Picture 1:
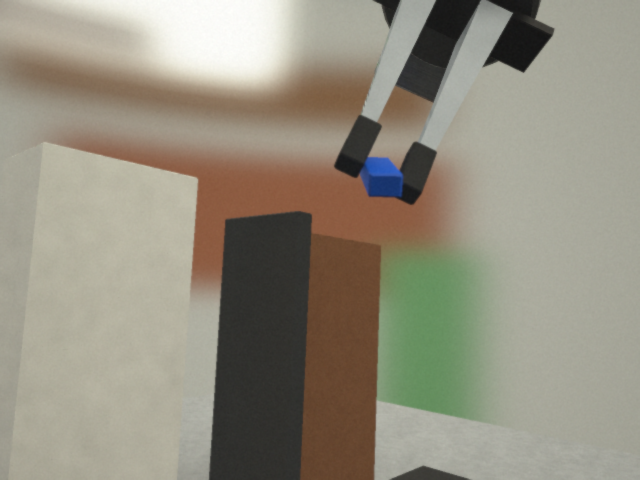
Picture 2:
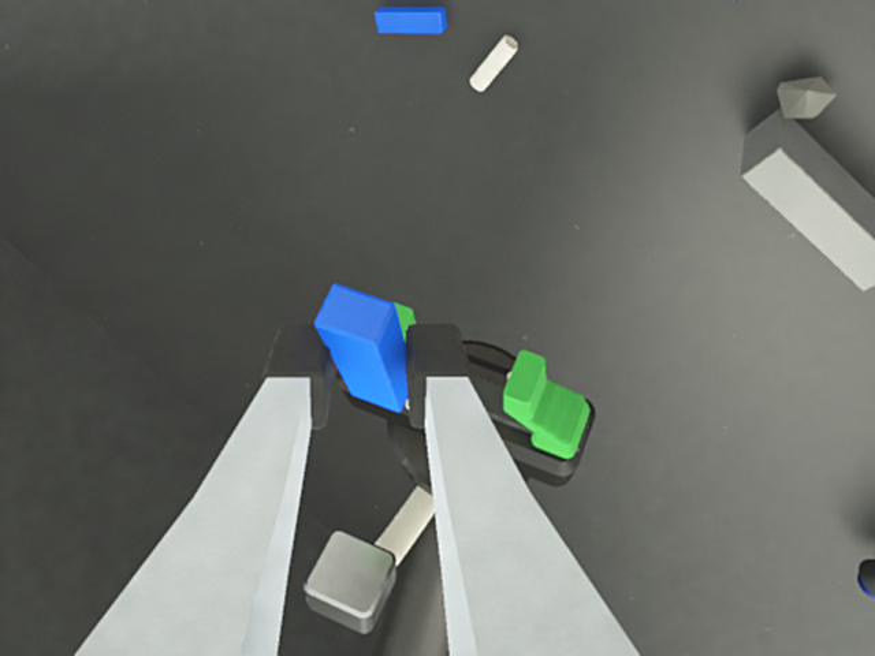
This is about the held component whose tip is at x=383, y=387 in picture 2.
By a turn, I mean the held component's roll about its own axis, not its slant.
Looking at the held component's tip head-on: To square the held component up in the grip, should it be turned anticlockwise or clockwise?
clockwise
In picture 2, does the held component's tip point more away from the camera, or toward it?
away
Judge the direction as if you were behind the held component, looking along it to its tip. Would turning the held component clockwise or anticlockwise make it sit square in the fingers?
anticlockwise
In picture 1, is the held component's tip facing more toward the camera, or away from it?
toward
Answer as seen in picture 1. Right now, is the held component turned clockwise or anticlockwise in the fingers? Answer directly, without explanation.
anticlockwise
